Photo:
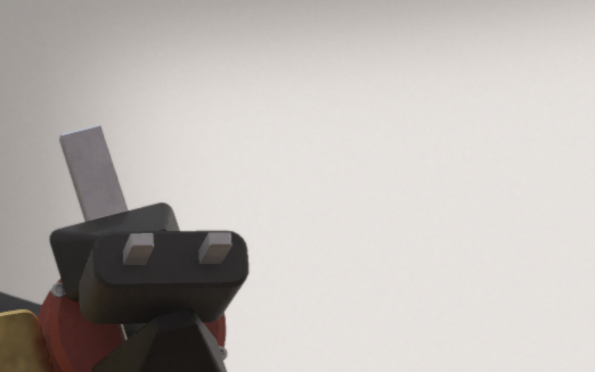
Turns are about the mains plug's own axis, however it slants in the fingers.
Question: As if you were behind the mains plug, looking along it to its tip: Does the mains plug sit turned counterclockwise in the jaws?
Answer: yes
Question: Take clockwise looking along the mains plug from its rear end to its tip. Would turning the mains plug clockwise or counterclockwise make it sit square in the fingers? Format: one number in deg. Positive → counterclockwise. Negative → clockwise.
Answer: -14
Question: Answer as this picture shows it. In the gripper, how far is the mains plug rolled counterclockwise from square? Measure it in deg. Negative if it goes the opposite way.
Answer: -14
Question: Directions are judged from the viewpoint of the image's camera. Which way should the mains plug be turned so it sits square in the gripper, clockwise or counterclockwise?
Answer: counterclockwise
